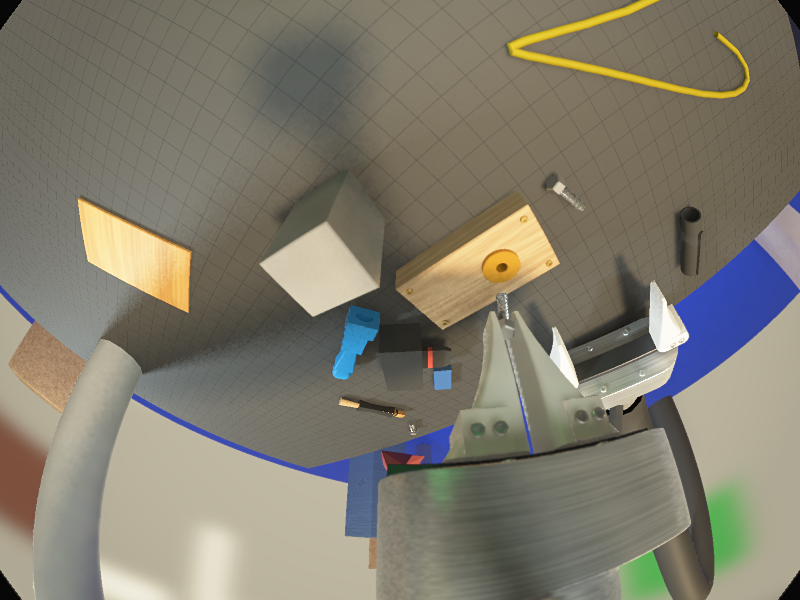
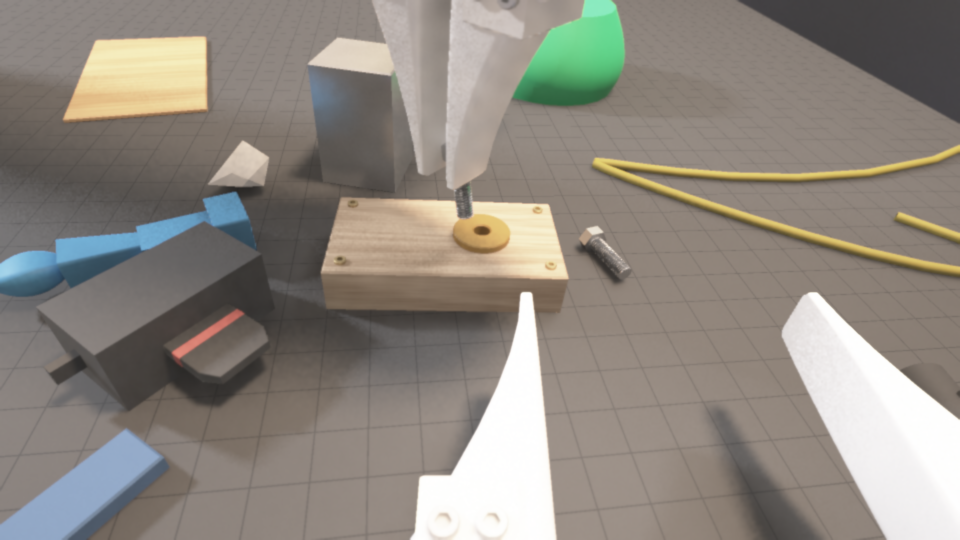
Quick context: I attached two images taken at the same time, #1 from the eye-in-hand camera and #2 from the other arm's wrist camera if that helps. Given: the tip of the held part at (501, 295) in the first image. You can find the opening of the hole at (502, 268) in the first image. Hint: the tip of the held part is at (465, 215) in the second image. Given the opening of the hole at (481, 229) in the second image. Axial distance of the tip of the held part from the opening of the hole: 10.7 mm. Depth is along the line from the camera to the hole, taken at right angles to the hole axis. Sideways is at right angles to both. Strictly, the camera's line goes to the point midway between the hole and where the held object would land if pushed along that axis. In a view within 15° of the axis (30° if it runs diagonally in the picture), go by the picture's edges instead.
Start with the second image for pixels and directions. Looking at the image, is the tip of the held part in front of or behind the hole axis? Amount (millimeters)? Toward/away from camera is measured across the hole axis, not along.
7.3 mm in front
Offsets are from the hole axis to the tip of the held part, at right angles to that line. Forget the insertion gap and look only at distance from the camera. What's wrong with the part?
Too close to the camera.
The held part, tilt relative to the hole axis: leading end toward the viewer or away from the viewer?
Toward
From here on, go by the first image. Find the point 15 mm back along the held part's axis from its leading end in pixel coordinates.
(503, 316)
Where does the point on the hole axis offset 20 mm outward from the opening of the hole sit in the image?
(512, 294)
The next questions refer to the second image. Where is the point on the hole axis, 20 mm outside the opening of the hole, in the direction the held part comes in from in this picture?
(486, 182)
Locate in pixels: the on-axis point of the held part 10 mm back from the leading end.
(462, 188)
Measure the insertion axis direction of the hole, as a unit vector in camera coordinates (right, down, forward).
[-0.08, 0.75, 0.65]
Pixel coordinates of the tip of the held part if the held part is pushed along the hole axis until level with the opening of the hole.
(463, 240)
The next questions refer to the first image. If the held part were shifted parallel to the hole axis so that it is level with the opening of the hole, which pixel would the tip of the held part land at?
(496, 282)
